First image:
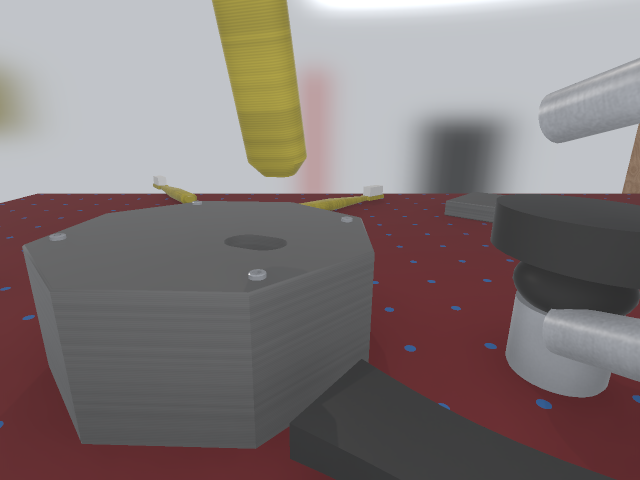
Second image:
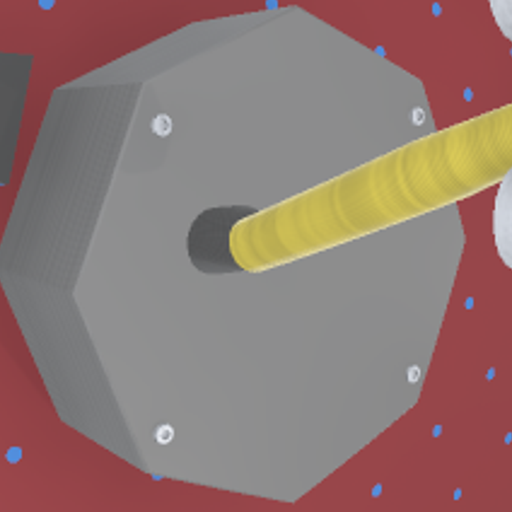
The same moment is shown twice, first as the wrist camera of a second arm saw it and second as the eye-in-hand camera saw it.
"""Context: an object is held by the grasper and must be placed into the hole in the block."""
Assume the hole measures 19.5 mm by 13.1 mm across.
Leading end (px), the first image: [279, 172]
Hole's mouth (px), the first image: [255, 241]
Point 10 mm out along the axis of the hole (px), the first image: [254, 208]
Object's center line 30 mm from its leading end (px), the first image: [257, 45]
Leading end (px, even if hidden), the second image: [253, 245]
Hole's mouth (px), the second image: [228, 239]
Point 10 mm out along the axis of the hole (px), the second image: [259, 245]
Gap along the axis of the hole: 20.9 mm
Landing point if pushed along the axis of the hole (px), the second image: [187, 233]
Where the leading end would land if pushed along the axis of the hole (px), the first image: [281, 248]

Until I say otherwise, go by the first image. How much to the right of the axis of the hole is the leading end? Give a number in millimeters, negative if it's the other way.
7.1

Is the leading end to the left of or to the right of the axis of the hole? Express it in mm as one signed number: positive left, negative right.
-7.1

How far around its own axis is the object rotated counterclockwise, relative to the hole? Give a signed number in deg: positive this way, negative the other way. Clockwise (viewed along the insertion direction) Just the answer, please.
8.0

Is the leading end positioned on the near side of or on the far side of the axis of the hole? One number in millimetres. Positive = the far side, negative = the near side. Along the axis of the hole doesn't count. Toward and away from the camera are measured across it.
-6.8

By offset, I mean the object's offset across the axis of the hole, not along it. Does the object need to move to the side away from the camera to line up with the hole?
Yes

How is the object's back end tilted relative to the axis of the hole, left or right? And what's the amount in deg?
Left, 9.0°

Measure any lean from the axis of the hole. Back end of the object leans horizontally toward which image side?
Left

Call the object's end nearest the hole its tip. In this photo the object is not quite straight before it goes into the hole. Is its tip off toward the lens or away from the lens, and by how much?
Away from the lens, 16.5°

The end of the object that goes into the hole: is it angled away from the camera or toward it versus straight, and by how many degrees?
Away from the camera, 16.5°
